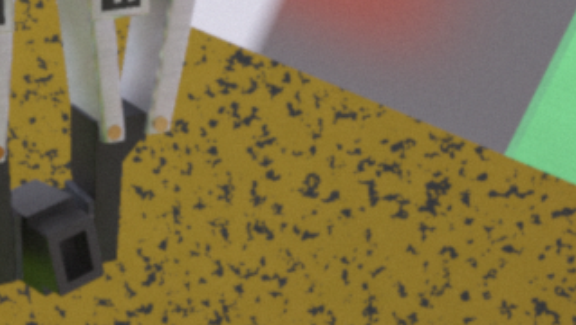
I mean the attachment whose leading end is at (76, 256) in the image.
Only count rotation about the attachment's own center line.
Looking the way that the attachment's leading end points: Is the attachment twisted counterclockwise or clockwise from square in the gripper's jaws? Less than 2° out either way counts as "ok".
Clockwise
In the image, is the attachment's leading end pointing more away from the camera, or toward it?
Toward
